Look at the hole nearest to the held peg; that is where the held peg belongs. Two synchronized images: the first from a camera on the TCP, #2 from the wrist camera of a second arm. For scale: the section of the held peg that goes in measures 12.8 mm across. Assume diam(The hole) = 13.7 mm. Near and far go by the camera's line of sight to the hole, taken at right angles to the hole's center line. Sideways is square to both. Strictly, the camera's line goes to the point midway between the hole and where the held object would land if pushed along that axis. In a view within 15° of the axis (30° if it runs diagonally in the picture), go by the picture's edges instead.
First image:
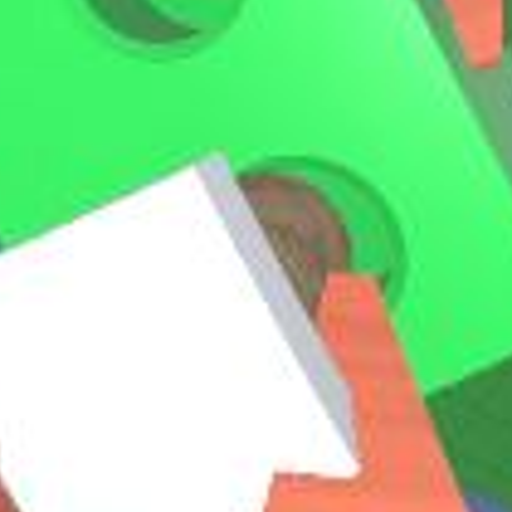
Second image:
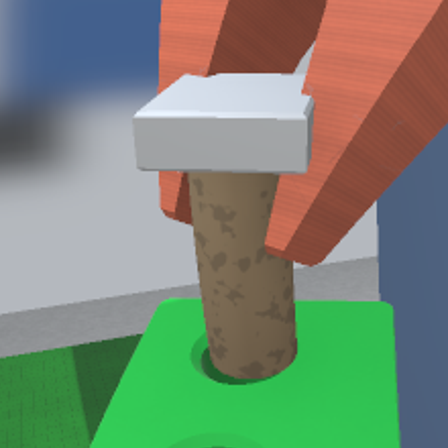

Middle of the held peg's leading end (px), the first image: [270, 252]
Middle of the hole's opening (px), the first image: [301, 257]
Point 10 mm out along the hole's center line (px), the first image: [278, 288]
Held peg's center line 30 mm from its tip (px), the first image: [162, 361]
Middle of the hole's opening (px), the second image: [244, 349]
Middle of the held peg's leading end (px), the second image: [253, 350]
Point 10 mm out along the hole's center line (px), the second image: [236, 291]
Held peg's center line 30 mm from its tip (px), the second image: [238, 150]
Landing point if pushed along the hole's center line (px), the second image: [254, 355]
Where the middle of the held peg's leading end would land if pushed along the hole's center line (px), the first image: [272, 250]
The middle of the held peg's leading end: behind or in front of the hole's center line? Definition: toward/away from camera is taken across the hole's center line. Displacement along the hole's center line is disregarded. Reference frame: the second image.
In front
